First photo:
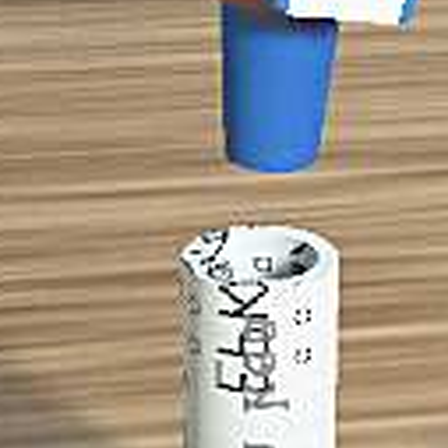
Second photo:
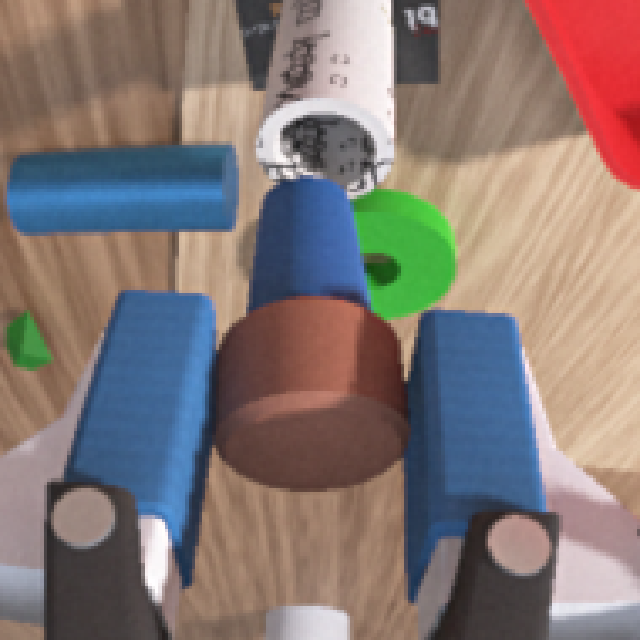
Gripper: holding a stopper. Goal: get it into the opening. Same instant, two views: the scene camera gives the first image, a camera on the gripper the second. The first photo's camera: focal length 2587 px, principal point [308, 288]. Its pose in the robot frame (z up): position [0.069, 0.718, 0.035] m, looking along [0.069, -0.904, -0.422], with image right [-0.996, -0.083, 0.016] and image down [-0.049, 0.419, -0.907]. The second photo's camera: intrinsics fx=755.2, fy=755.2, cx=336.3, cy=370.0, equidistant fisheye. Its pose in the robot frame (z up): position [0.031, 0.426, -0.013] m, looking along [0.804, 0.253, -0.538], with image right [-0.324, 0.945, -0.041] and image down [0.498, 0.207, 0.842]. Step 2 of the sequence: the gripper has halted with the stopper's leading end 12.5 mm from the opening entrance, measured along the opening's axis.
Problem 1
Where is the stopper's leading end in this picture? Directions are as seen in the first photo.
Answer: [271, 151]
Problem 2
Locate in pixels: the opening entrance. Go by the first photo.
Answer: [260, 256]
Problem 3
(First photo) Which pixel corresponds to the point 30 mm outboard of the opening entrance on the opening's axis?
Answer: [262, 13]
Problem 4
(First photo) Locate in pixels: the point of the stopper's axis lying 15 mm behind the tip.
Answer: [279, 32]
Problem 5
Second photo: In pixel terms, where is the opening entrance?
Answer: [325, 152]
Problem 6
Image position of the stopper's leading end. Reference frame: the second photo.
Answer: [305, 210]
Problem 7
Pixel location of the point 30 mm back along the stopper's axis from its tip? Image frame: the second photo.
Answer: [312, 426]
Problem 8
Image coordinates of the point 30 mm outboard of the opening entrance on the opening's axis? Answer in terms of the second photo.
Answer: [310, 336]
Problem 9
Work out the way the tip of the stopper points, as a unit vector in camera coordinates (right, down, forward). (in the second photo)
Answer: [-0.04, -0.82, 0.57]
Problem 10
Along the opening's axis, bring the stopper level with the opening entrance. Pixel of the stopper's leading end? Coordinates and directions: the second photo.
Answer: [312, 143]
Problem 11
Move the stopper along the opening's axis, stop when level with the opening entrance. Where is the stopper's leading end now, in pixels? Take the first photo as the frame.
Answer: [270, 250]
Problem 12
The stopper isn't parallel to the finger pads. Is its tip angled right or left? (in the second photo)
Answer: left
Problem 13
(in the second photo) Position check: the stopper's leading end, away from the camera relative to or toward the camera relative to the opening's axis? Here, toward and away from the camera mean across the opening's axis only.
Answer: toward
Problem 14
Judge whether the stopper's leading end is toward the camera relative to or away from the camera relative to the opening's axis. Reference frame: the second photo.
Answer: toward
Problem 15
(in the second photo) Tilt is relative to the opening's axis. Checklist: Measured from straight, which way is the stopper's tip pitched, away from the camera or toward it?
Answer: The tip is pitched 2° away from the camera.
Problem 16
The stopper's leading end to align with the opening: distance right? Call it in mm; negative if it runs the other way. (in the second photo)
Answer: 1.8
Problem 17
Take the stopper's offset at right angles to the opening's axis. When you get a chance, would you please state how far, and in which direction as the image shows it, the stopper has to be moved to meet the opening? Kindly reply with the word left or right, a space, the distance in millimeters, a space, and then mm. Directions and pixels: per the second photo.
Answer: right 1.8 mm
